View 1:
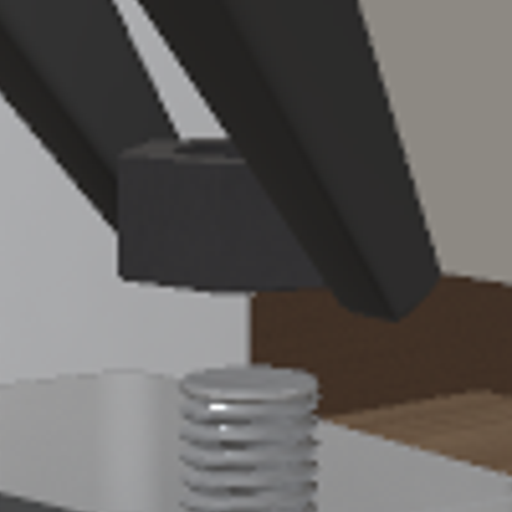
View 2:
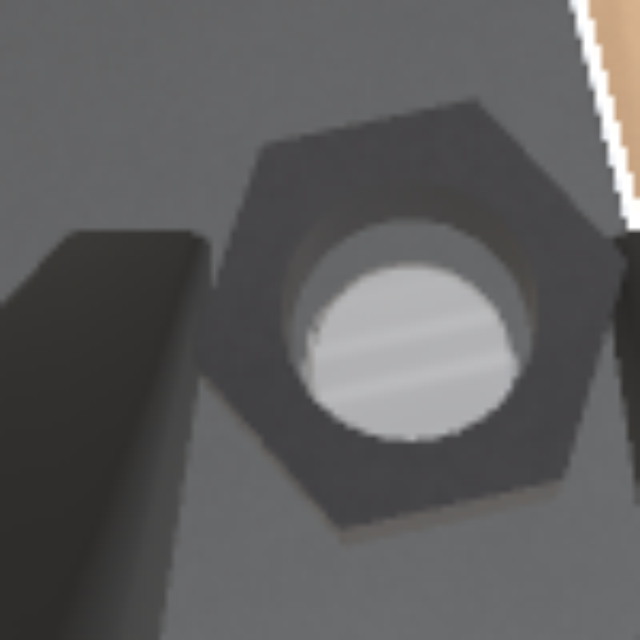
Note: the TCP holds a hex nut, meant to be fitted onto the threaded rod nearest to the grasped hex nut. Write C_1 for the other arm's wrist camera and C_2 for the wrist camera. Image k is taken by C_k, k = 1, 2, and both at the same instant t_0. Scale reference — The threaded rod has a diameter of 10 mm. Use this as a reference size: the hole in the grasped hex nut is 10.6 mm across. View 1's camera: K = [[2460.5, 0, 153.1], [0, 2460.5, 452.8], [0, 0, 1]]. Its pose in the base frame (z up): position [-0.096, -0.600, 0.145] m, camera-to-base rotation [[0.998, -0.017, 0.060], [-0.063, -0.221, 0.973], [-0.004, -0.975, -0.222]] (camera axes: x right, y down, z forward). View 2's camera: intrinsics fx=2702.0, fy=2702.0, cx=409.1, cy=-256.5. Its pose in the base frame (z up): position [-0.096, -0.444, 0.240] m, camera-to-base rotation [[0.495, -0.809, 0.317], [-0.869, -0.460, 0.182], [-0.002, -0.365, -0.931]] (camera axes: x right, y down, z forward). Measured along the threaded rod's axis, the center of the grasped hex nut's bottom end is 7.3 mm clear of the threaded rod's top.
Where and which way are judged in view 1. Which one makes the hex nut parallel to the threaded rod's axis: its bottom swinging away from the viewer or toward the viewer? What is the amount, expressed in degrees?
0 degrees
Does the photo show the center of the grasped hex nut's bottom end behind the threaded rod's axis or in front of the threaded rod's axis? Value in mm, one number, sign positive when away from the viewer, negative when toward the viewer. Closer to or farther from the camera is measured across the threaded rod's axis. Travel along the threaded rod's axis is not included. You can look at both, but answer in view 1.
0
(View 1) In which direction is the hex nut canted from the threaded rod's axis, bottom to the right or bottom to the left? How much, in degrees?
0 degrees
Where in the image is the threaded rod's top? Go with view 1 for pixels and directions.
(249, 378)
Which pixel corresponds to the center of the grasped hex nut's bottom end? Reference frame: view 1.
(250, 274)
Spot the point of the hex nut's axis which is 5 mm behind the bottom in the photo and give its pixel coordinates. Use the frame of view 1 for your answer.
(249, 201)
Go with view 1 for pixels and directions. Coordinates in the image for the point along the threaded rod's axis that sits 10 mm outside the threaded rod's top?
(249, 234)
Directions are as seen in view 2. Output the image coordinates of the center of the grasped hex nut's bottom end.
(410, 339)
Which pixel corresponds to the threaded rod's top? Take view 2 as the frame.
(409, 364)
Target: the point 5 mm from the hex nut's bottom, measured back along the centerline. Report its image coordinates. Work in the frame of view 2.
(409, 321)
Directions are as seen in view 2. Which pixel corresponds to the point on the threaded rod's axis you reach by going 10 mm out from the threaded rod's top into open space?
(409, 329)
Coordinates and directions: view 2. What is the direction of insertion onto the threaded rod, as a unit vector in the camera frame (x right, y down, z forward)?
[0.00, 0.37, 0.93]
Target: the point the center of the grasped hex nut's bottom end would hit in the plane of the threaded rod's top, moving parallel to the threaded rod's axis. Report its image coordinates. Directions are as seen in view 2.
(410, 364)
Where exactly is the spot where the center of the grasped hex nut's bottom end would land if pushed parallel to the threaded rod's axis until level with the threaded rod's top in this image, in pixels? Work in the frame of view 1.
(249, 378)
